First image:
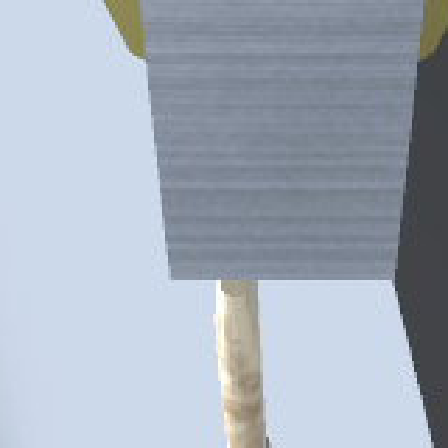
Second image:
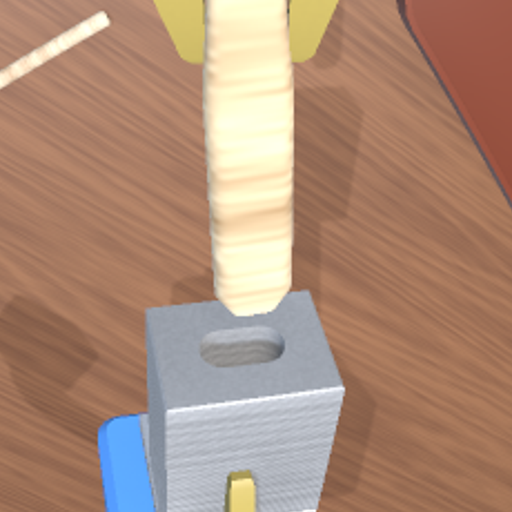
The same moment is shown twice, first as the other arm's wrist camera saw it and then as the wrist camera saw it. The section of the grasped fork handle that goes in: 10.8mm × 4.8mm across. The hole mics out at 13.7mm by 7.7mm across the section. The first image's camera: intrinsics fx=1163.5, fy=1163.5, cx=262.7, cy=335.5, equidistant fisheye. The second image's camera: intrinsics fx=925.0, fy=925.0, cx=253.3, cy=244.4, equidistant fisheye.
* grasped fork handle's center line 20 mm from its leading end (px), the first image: (243, 388)
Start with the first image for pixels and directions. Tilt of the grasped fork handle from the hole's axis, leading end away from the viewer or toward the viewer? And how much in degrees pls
5 deg away
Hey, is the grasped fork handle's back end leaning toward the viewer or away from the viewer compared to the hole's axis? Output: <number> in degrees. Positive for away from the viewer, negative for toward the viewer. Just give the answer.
-5
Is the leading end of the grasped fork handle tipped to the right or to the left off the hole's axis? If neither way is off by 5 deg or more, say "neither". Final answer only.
neither
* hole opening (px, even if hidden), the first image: (282, 181)
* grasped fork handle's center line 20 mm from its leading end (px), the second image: (250, 197)
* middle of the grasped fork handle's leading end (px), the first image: (234, 276)
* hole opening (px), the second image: (242, 346)
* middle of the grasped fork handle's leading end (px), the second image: (253, 306)
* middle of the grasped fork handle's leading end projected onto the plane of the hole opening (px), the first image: (229, 184)
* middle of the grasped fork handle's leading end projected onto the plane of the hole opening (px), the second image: (247, 373)
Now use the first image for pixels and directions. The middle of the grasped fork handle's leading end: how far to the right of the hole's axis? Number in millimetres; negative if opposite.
-5
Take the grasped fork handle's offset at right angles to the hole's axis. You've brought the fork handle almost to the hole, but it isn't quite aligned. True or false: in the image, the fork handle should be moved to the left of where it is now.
False
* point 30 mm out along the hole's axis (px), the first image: (282, 353)
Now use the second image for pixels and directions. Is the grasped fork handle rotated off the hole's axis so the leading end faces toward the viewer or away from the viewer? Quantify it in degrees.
0 deg
